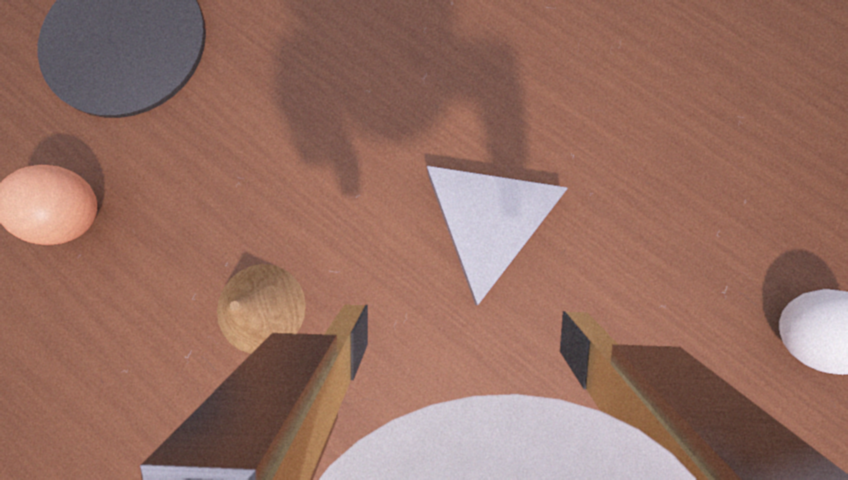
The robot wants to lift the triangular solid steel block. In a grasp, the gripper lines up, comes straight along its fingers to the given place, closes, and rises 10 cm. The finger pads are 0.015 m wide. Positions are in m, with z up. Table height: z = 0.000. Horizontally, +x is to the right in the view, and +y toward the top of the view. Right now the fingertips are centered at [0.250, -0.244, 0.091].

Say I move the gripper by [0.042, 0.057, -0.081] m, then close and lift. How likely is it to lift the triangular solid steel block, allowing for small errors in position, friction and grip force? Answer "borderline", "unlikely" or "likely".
unlikely

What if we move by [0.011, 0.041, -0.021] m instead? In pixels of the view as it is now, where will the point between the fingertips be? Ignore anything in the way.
[486, 226]

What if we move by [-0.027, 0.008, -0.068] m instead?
[400, 311]

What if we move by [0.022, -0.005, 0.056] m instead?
[572, 351]

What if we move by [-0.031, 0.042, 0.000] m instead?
[379, 211]
